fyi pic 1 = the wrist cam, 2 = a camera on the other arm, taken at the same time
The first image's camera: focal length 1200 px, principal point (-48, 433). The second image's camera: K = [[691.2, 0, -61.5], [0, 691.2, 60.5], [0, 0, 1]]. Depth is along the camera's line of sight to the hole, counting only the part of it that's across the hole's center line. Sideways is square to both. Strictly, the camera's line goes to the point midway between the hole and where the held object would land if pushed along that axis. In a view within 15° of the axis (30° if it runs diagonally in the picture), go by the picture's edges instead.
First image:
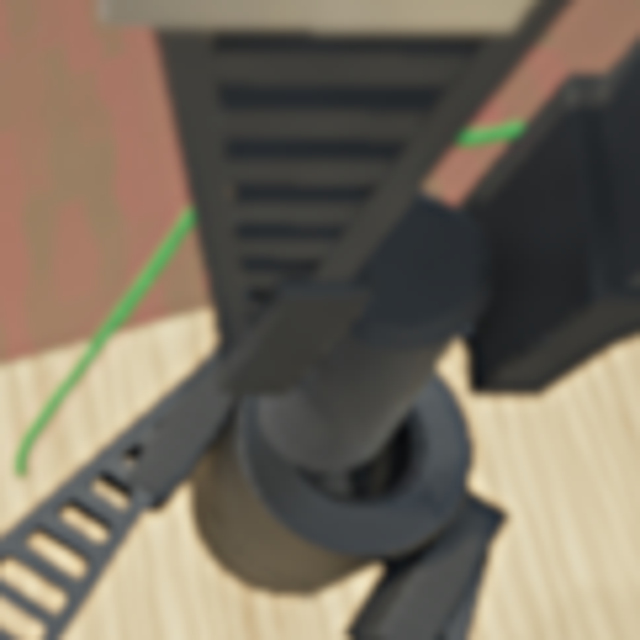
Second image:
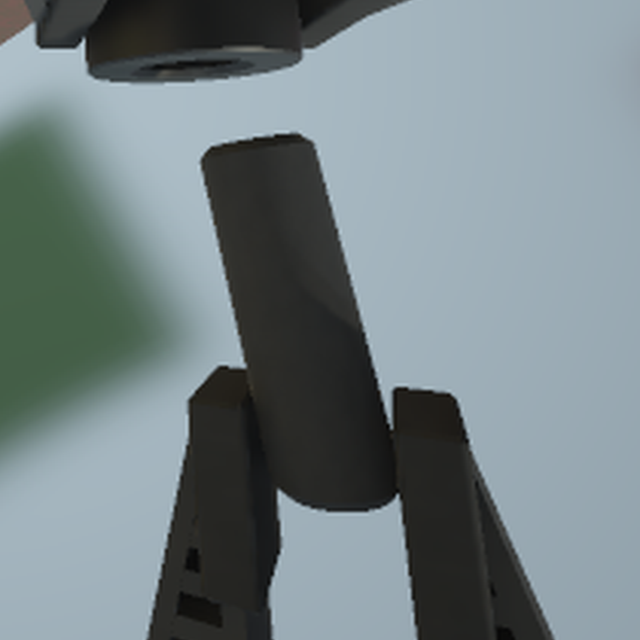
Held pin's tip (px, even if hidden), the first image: (322, 413)
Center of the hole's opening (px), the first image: (357, 439)
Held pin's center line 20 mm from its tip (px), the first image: (355, 350)
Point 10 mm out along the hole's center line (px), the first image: (387, 413)
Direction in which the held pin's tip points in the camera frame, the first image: [0.14, 0.27, 0.95]
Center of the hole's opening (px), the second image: (190, 69)
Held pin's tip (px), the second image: (252, 141)
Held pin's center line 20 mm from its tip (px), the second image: (292, 305)
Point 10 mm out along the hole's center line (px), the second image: (196, 143)
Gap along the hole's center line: 10 mm
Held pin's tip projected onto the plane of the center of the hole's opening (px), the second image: (245, 64)
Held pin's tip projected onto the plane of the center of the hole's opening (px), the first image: (296, 438)

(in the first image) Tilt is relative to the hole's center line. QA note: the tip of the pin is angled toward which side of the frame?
Right

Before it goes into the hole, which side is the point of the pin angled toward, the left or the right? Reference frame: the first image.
It's angled toward the right.

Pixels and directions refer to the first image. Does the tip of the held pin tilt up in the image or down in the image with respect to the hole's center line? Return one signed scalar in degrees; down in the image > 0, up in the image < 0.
0

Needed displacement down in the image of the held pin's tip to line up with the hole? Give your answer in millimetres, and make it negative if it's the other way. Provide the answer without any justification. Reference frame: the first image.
0

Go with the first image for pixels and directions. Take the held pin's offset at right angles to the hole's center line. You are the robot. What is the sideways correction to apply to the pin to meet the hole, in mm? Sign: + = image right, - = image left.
+7 mm

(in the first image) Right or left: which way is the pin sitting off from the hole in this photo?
left

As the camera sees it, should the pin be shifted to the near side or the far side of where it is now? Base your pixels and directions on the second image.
the far side

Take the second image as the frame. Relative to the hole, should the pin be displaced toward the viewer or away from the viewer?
Away from the viewer
